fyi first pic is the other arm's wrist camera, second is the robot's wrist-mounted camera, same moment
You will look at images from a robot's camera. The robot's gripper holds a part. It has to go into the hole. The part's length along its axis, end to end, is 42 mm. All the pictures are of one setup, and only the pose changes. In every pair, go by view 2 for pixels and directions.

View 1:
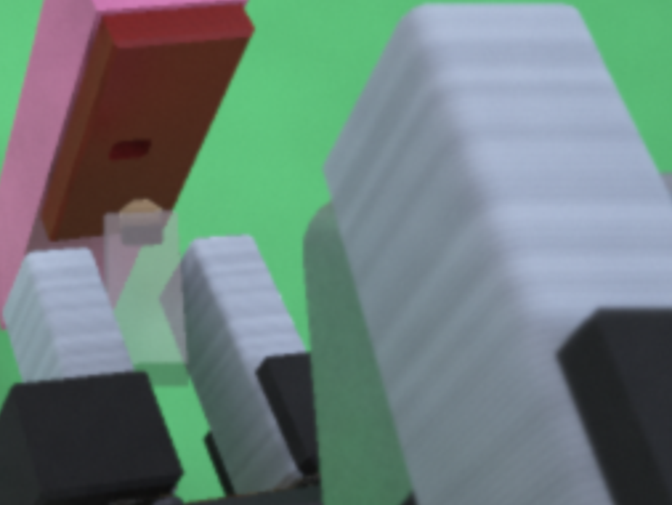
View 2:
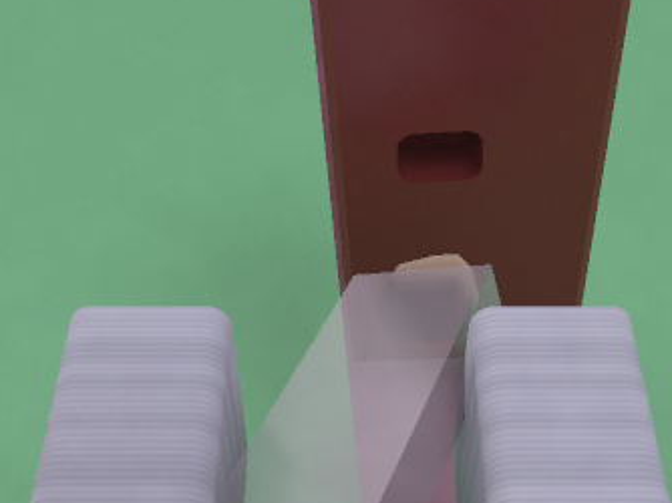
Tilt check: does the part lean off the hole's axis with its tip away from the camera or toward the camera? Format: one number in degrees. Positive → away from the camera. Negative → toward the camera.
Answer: 10.7
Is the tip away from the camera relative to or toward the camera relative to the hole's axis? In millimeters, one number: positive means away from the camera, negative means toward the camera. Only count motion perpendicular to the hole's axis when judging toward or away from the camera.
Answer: 5.0
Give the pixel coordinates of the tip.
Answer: (446, 265)
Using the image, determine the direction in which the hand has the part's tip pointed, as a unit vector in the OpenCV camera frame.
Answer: [0.35, -0.67, 0.65]

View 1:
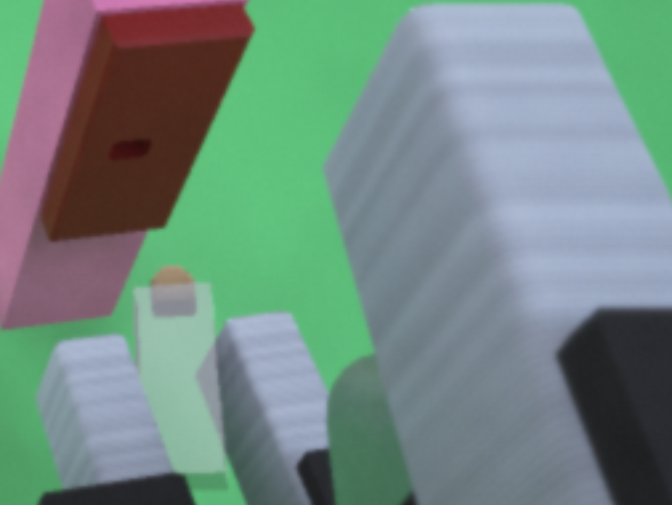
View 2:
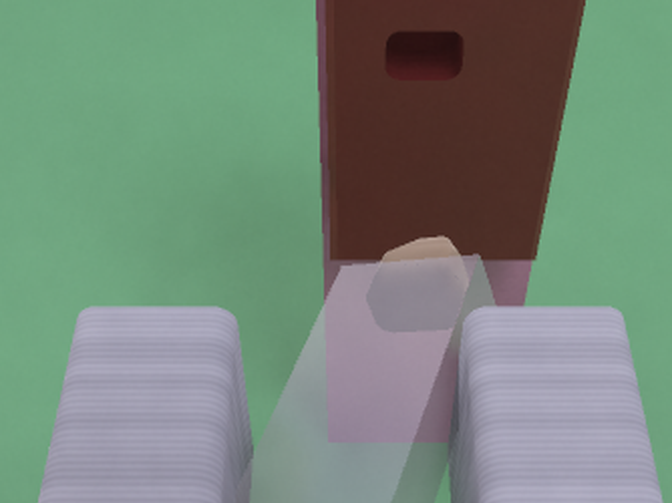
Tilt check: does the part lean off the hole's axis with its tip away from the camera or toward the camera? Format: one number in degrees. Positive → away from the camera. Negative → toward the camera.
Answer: 3.0
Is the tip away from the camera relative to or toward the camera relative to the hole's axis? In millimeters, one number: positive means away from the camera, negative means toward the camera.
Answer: 3.2
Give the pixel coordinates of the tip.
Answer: (434, 247)
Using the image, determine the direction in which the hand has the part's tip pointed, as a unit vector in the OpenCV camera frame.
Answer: [0.30, -0.76, 0.57]

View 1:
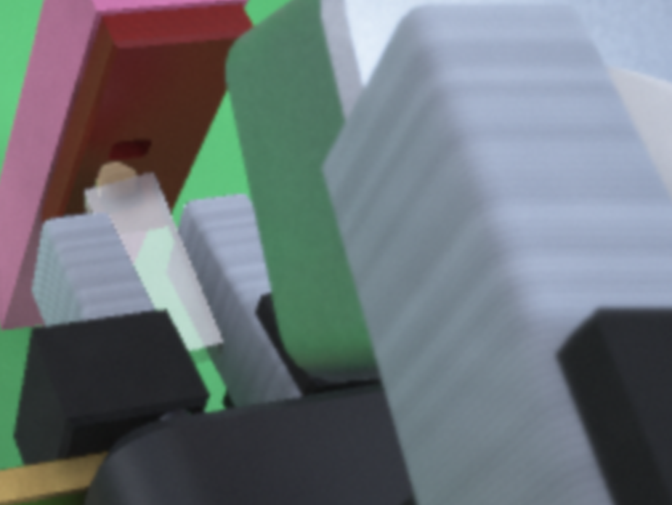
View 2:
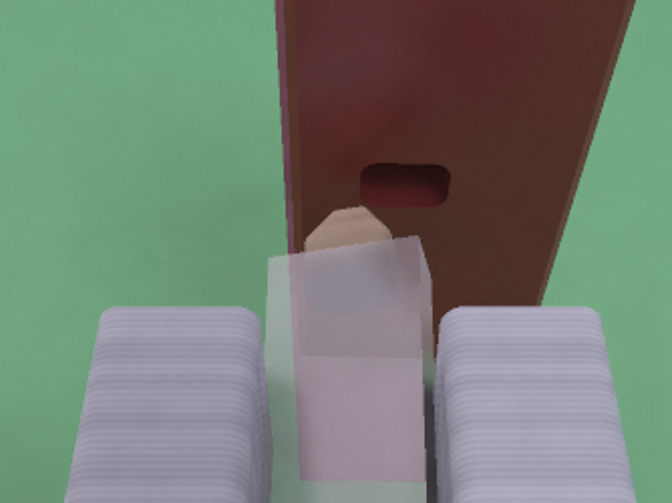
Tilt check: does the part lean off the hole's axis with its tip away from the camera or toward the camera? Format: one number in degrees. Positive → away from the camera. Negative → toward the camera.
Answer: -2.0
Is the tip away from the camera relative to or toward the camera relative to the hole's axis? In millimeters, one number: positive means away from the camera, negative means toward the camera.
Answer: 0.6
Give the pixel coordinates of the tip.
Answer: (351, 216)
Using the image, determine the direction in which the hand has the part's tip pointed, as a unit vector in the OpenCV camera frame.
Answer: [0.00, -0.91, 0.42]
